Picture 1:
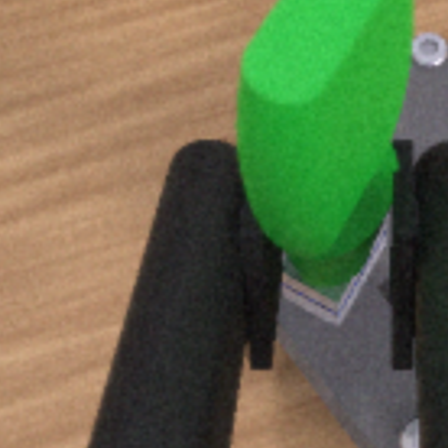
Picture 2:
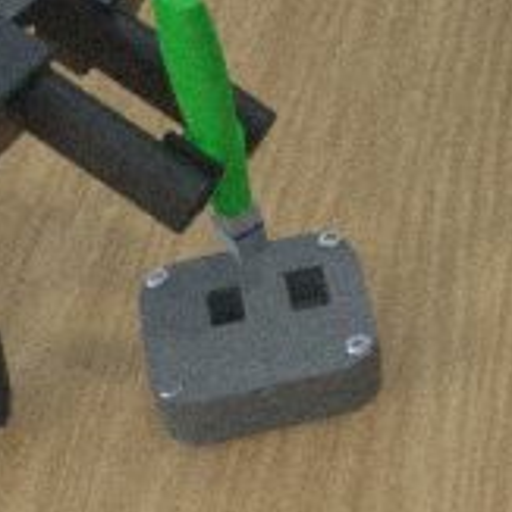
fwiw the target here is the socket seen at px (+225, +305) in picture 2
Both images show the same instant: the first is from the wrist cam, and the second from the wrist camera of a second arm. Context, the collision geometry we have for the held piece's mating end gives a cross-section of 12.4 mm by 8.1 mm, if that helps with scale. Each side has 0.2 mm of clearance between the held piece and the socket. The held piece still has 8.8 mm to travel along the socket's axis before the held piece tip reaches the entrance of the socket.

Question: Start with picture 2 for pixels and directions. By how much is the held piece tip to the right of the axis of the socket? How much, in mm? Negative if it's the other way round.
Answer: 7.6
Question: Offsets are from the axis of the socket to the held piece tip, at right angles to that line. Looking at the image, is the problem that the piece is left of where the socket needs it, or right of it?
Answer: It's right of it.
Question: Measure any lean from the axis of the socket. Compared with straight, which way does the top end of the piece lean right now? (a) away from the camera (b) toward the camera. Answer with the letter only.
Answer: a
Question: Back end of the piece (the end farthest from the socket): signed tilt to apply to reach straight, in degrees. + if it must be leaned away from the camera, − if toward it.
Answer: -1.8°
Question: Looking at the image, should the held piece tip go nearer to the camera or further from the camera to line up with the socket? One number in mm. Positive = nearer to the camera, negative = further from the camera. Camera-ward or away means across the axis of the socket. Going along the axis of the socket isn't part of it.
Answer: 11.0
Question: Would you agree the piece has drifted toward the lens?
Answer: No
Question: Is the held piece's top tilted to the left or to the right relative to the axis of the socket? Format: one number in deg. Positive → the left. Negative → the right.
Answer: 2.3
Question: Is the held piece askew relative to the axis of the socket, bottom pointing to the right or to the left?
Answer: Right
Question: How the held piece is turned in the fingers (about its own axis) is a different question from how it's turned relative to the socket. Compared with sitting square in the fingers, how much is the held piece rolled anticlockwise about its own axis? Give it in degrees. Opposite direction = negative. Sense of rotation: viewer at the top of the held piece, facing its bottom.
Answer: -28.7
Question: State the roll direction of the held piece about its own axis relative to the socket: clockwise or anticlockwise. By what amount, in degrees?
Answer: 22.9° anticlockwise
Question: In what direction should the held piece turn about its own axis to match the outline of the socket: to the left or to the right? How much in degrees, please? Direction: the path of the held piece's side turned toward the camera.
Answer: 22.9° left
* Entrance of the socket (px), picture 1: (430, 283)
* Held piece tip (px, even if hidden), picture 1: (335, 272)
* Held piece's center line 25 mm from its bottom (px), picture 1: (333, 215)
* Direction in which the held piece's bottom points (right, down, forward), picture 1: [-0.04, 0.42, 0.90]
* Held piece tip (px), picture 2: (243, 244)
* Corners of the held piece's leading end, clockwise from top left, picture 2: (218, 240), (245, 225), (268, 248), (241, 263)
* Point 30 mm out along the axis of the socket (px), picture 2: (203, 217)
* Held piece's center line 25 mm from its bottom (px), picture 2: (222, 167)
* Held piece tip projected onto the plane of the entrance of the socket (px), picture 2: (248, 269)
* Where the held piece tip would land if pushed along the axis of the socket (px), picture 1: (335, 291)
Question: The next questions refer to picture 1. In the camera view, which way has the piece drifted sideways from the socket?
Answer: To the left
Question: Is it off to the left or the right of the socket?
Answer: left
